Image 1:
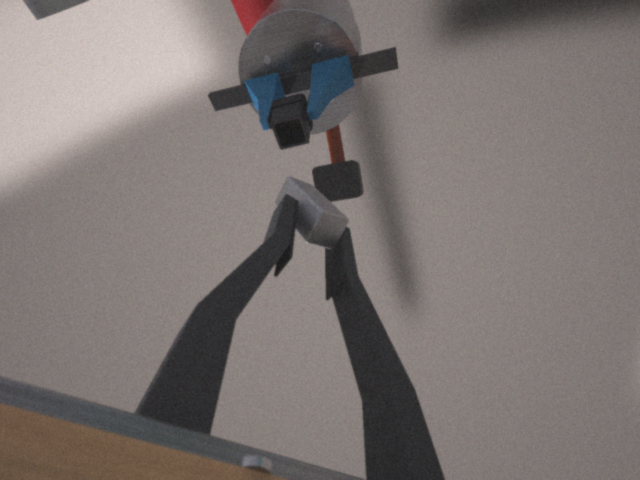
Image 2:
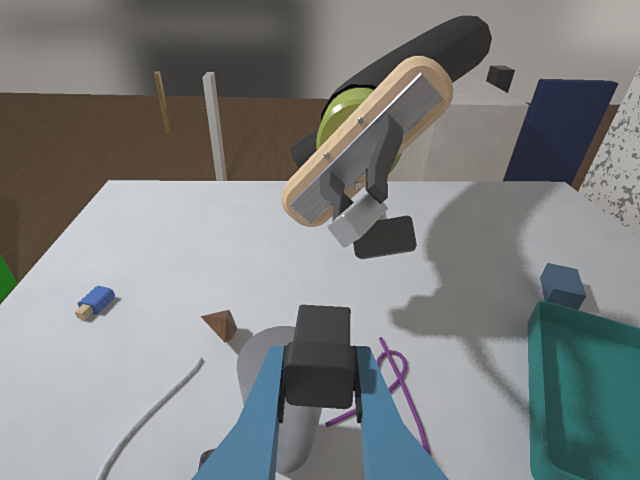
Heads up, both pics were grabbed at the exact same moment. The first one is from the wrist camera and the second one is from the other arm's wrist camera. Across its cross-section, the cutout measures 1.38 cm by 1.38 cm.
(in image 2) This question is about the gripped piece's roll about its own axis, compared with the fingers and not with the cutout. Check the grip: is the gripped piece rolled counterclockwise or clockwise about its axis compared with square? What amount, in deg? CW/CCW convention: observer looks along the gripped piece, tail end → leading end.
Counterclockwise, 5 degrees
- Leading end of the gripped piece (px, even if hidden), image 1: (293, 194)
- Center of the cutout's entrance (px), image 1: (290, 133)
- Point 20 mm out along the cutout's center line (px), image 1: (288, 152)
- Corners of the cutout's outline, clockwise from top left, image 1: (273, 124), (298, 118), (306, 141), (282, 147)
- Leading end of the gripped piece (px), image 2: (343, 232)
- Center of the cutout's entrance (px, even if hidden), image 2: (324, 322)
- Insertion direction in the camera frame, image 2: [-0.08, 0.57, -0.82]
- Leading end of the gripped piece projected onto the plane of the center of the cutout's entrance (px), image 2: (338, 324)
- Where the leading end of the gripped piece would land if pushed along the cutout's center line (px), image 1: (298, 130)
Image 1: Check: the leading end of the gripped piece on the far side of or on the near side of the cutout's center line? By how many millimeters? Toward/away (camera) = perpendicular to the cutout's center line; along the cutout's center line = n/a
Near side, 2.2 mm
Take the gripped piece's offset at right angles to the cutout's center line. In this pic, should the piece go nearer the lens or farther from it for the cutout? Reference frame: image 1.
Farther
